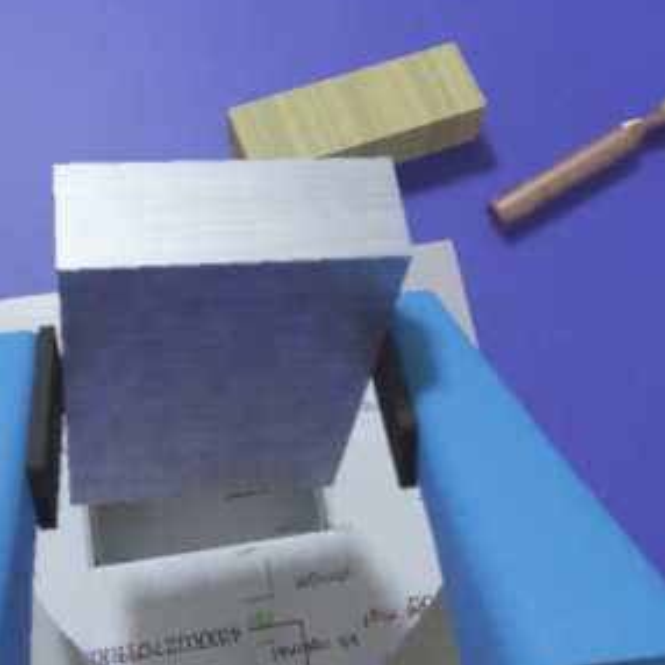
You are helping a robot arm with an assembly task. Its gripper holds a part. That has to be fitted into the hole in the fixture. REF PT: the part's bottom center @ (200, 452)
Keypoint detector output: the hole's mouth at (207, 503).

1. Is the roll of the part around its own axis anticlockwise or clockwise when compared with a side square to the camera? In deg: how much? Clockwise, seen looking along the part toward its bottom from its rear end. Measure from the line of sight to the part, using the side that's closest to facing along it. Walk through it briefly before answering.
Across its bottom, its midline runs from (68, 461) to (326, 444)
Square to the camera, that would run from (70, 436) to (327, 468)
So it's rolled about 12° anticlockwise
So: 12° anticlockwise

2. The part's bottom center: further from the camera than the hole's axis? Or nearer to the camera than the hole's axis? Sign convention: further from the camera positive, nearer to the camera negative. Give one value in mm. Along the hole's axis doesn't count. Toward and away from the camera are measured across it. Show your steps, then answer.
Bottom at (200, 452), hole at (207, 503)
Gap along the axis ≈ 26.0 mm
Pushed straight in, it lands at (204, 497)
Its miss has a component of 6.2 px further from the camera
Scale that way ≈ 5.68 px/mm
Offset = 6.2 / 5.68 = 1.1 mm
So: 1.1

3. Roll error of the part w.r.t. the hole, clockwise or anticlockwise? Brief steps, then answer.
Across its bottom, its midline runs from (68, 461) to (326, 444)
Matched to the hole, that would run from (68, 467) to (325, 439)
So it's rolled about 3° clockwise
So: clockwise

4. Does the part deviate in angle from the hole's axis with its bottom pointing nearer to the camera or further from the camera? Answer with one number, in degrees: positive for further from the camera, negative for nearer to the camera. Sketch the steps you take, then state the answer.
Bottom at (200, 452)
50 mm back along its center line: (225, 270)
If it were straight, that would be at (186, 328)
The difference has a component of 55.8 px further from the camera
At about 7.57 px/mm, that's 55.8 / 7.57 = 7.4 mm
Its rear end leans asin(7.4 / 50) = 9° that way, so its bottom points nearer to the camera
So: -9
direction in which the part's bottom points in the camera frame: [-0.13, 0.59, 0.80]
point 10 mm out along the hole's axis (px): (205, 487)
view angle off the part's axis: 26°
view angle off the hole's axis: 15°
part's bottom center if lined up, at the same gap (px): (202, 459)
